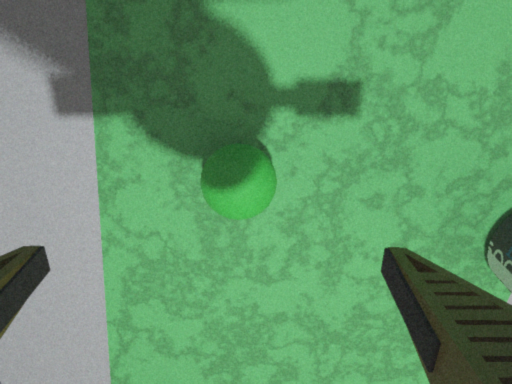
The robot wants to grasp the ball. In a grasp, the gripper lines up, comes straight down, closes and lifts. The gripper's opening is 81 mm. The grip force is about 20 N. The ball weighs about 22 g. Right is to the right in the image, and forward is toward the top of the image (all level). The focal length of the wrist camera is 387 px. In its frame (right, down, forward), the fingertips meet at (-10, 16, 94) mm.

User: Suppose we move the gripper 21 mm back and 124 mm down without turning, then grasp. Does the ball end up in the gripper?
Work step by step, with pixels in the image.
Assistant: Open fingertips: (165, 160) and (311, 160)
Their height above the table: 10 mm
Way in: clear.
The fingers overlap it by 30 mm from their tips.
Width at the pads: 39 mm
Once gripped, the pads press on it about 10° from head-on.
Weight: about 22 g
Center of mass: (238, 181), 9 mm horizontally from the middle of where it's gripped
The pads can hold that.
Answer: Yes

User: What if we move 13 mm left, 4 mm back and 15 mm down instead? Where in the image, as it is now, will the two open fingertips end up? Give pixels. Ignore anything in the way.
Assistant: (33, 239) and (319, 240)

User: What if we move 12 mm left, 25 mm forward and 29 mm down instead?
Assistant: (35, 126) and (320, 127)
